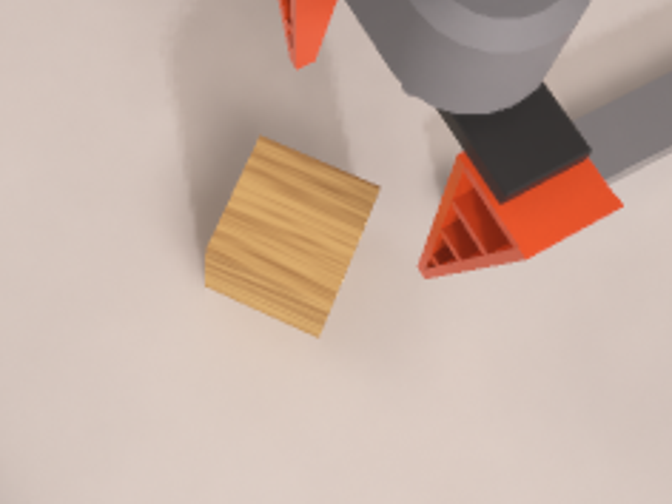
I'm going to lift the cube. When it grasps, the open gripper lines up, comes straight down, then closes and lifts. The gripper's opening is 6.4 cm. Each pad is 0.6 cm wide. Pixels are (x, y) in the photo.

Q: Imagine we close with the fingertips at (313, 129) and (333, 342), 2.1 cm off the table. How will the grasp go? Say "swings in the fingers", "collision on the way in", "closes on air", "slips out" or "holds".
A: holds
